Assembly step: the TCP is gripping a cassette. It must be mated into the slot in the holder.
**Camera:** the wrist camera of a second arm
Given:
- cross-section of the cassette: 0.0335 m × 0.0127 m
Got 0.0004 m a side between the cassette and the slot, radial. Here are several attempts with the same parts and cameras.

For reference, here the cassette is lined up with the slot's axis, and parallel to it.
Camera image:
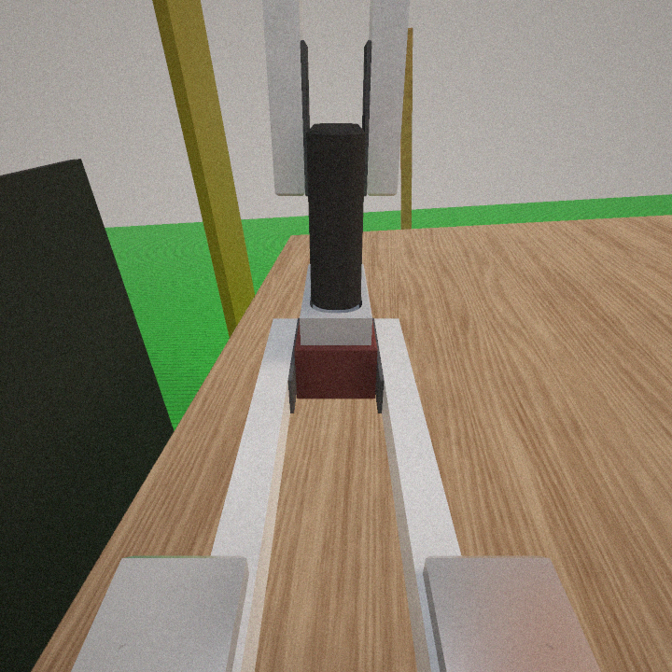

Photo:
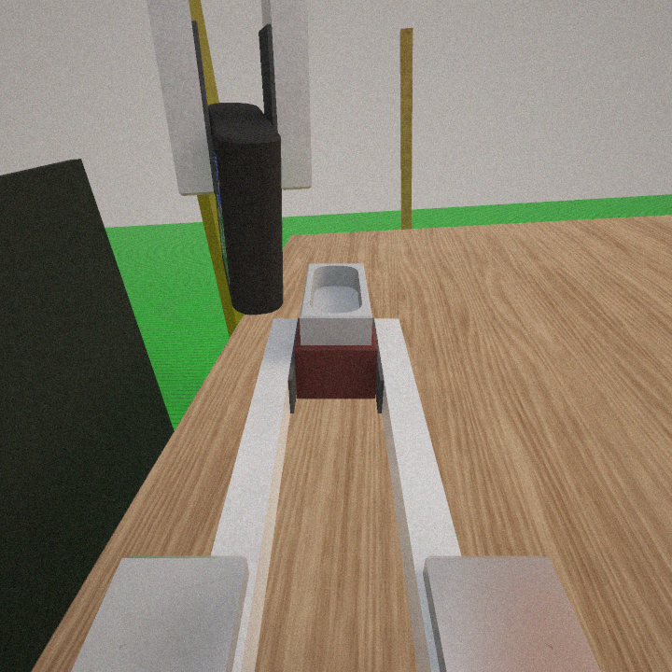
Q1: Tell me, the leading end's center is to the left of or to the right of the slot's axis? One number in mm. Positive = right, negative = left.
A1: -23

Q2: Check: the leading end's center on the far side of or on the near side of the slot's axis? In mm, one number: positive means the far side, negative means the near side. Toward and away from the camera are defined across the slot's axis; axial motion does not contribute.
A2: -1

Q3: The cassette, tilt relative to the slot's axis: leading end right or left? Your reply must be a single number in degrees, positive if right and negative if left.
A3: -3

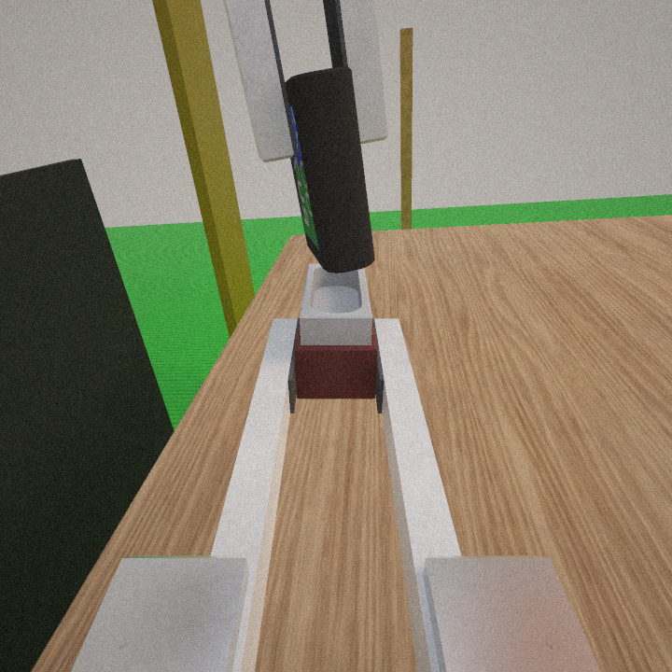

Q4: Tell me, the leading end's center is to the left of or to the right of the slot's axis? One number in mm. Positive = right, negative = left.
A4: 1

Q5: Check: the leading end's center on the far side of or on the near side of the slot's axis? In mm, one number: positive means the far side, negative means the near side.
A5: -3

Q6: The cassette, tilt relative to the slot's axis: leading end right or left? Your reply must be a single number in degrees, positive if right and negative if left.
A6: 9

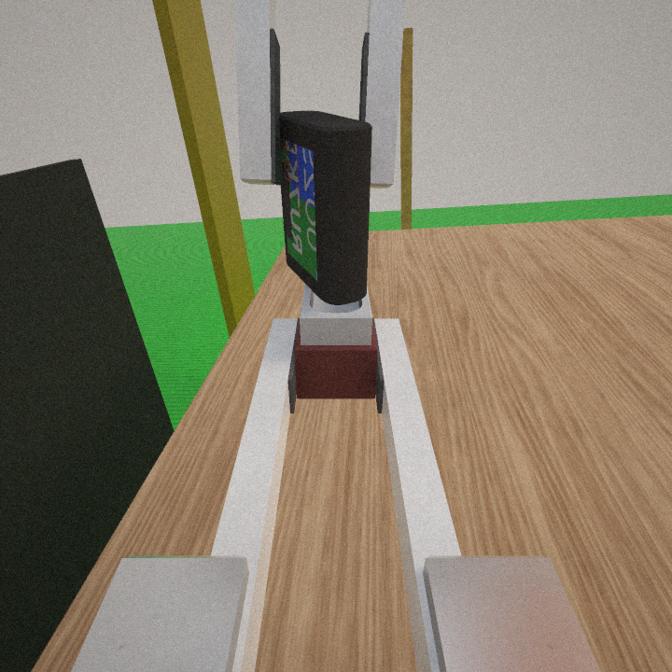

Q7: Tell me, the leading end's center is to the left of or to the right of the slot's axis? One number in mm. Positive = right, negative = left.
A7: -3

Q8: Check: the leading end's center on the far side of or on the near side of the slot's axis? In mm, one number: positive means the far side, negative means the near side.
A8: 0

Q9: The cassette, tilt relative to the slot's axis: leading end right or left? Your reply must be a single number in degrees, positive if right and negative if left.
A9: 1

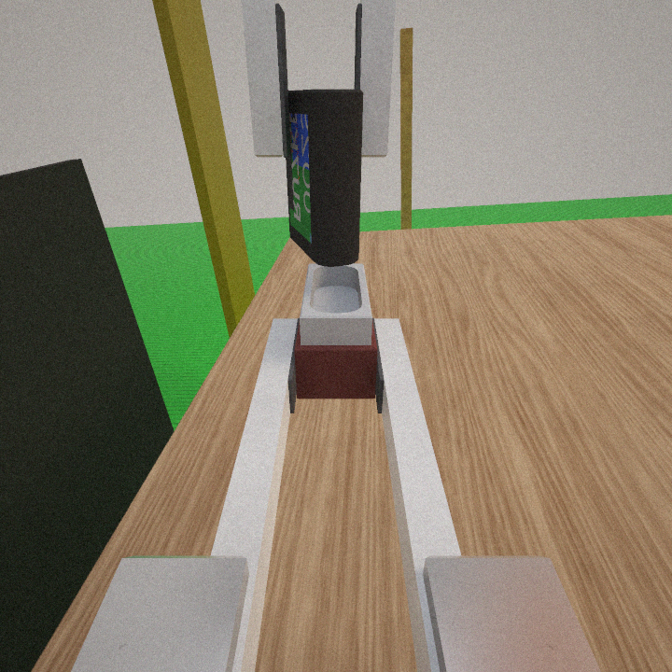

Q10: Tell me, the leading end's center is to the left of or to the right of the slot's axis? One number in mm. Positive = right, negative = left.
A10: -4

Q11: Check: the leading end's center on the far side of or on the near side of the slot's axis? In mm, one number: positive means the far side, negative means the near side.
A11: 10

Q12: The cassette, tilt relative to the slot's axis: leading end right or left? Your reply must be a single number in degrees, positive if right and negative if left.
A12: 0

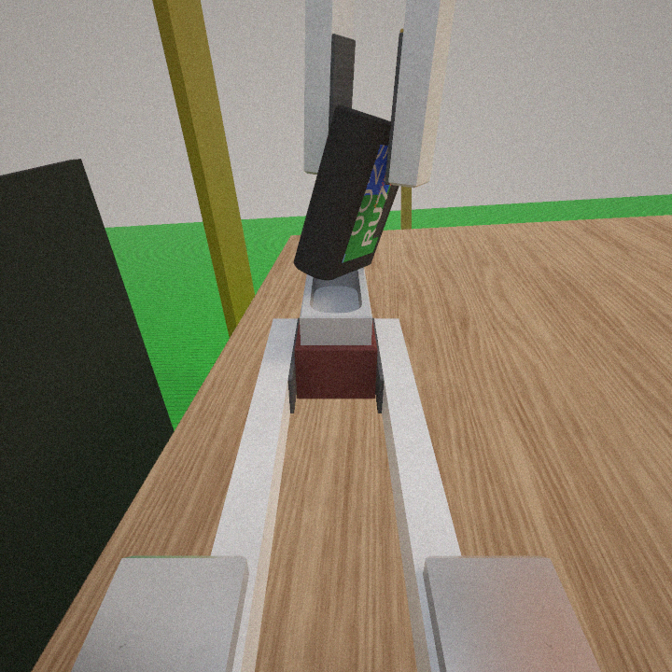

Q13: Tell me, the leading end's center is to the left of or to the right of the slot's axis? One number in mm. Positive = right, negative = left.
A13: 0

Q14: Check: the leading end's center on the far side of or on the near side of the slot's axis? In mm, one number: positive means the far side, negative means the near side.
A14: 9

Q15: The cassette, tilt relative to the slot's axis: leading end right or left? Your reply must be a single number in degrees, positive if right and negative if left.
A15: -17

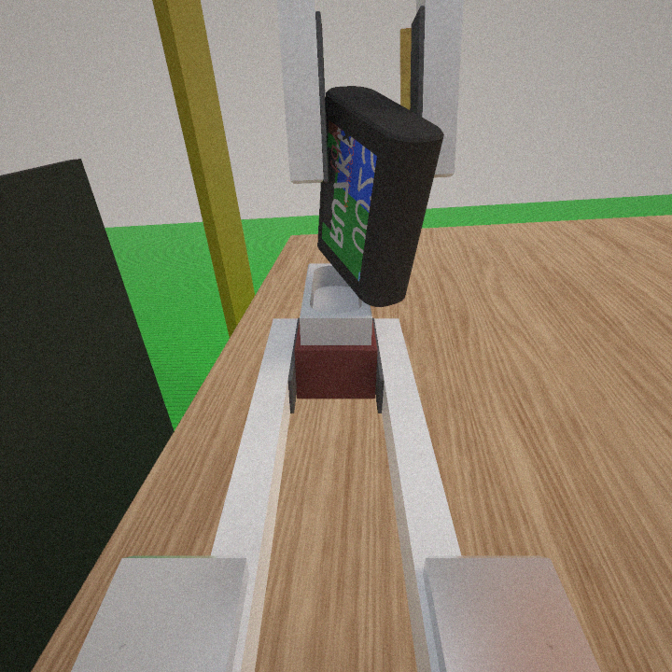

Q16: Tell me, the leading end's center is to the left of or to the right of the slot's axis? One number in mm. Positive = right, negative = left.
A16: 6

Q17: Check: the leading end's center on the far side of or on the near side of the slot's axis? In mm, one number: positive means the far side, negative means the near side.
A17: -2

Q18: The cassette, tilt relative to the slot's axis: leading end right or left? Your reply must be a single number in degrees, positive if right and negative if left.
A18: -5

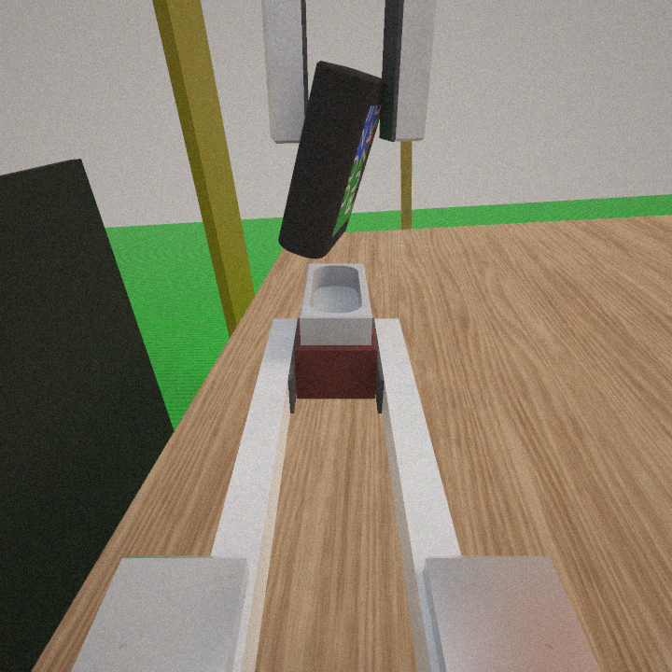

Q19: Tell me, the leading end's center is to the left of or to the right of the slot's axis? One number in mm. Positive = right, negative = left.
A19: -6

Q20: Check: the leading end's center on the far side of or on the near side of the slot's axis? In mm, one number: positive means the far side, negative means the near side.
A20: 5

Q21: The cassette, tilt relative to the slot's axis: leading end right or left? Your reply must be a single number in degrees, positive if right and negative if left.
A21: -16
